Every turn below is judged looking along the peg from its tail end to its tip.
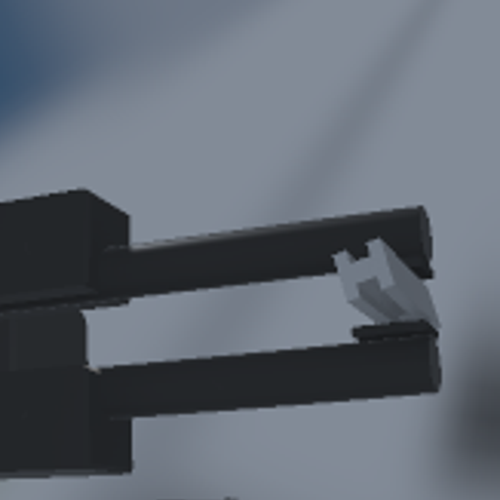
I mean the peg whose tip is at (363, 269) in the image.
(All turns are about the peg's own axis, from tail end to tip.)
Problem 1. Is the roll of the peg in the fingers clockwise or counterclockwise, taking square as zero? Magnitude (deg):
clockwise, 14 degrees
